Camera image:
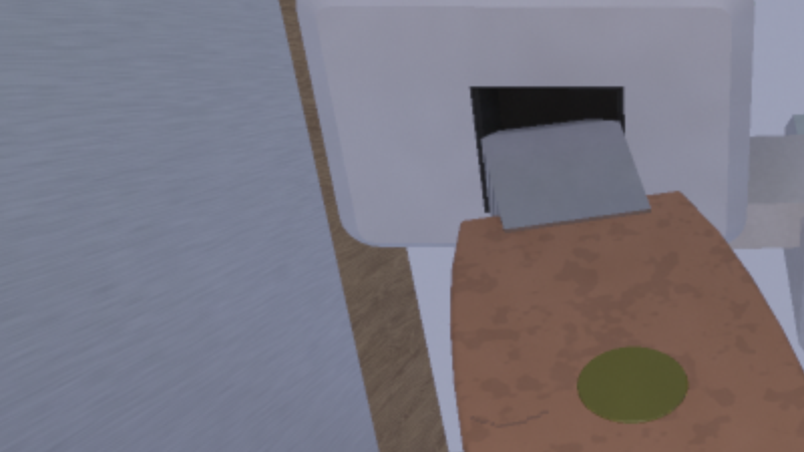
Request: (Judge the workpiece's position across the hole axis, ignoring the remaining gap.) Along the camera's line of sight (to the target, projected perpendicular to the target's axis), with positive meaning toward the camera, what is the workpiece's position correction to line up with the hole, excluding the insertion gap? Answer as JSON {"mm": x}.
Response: {"mm": -2}
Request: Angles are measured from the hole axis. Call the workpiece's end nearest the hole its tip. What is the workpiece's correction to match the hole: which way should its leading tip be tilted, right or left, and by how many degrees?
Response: Right, 13.0 degrees
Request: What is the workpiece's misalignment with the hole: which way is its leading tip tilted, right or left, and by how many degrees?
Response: Left, 13.0 degrees
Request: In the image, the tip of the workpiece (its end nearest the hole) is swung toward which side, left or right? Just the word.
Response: left
